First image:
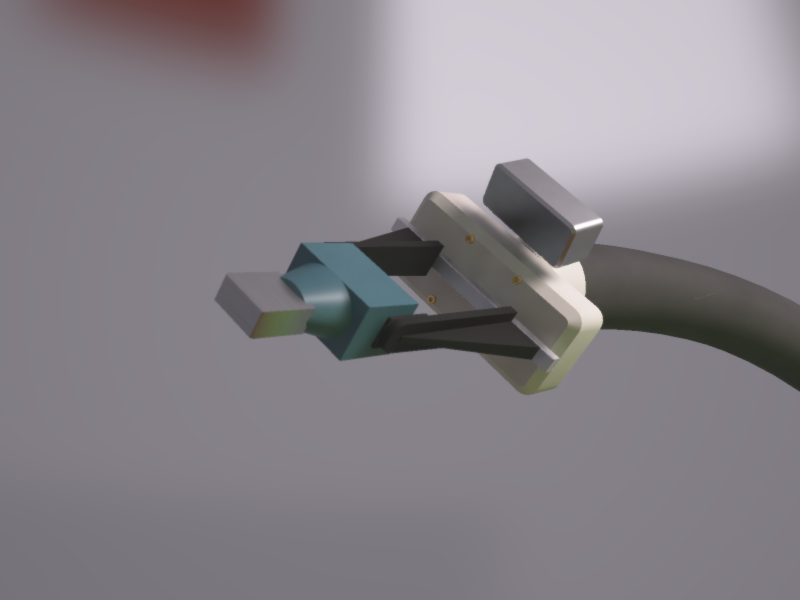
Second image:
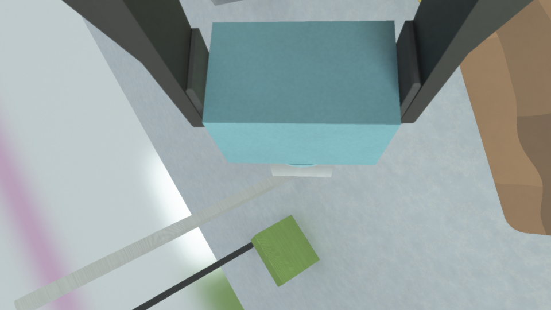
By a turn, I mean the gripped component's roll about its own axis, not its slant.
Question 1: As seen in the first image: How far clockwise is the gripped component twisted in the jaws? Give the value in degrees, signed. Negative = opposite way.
-2
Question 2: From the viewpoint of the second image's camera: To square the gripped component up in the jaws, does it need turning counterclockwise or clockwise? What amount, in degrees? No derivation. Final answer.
2 degrees counterclockwise
